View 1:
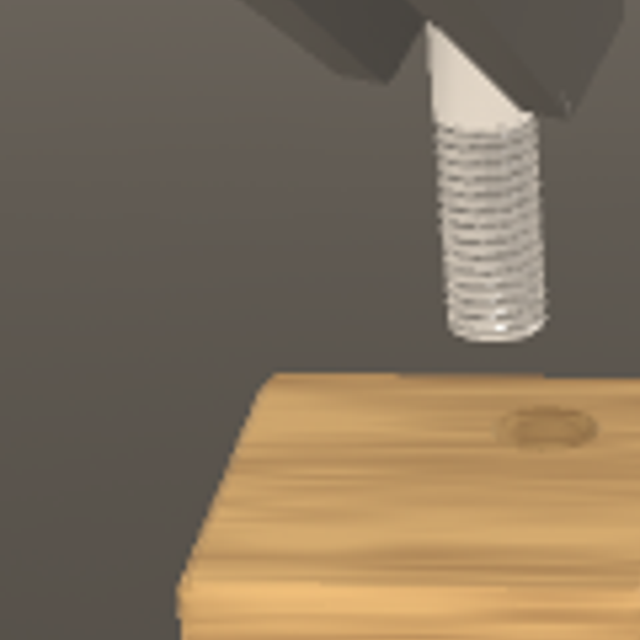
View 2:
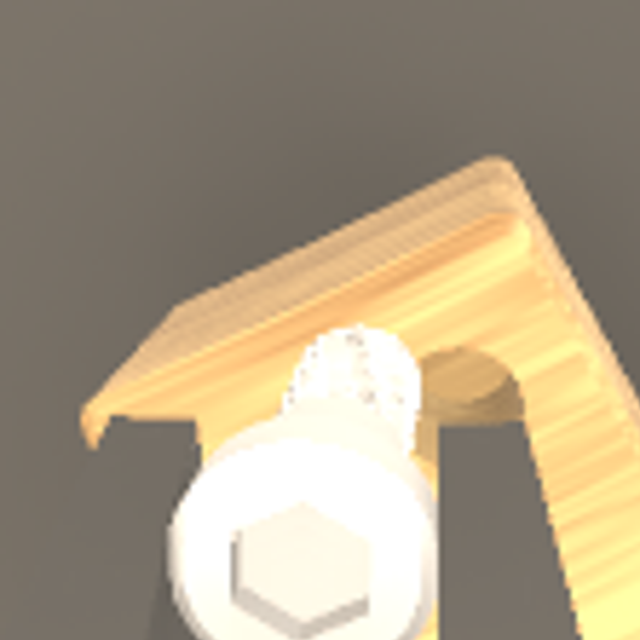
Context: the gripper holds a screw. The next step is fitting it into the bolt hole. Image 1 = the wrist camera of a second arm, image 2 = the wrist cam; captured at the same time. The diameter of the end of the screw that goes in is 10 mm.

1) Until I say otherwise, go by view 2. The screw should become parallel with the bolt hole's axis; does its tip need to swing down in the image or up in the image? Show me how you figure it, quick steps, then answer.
Tip at [359, 383]
30 mm back along its center line: [324, 497]
If it were straight, that would be at [331, 481]
The difference has a component of 16.3 px down in the image
At about 14.65 px/mm, that's 16.3 / 14.65 = 1.1 mm
Its back end leans asin(1.1 / 30) = 2° that way, so its tip points up in the image
=> down
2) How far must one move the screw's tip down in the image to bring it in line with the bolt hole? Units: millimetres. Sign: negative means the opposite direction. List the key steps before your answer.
Tip at [359, 383], bolt hole at [458, 408]
Gap along the axis ≈ 8.2 mm
Pushed straight in, it lands at [365, 362]
Its miss has a component of 45.5 px up in the image
Scale that way ≈ 11.41 px/mm
Offset = 45.5 / 11.41 = 4.0 mm
=> 4.0
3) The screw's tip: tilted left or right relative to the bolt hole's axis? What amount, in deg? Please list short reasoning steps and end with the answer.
Tip at [359, 383]
30 mm back along its center line: [324, 497]
If it were straight, that would be at [331, 481]
The difference has a component of 7.6 px left
At about 15.89 px/mm, that's 7.6 / 15.89 = 0.5 mm
Its back end leans asin(0.5 / 30) = 1° that way, so its tip points right
=> right, 1°
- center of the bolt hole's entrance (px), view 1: [544, 428]
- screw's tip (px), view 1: [497, 323]
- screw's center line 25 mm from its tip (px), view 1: [482, 84]
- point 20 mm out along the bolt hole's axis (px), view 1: [541, 239]
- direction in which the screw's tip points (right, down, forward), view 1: [-0.01, 0.89, 0.45]
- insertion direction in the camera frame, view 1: [-0.04, 0.90, 0.43]
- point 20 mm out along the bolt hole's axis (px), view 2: [457, 469]
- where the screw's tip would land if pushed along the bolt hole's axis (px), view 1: [499, 398]
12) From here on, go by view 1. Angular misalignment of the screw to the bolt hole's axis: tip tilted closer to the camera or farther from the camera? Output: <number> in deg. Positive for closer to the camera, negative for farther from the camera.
-1
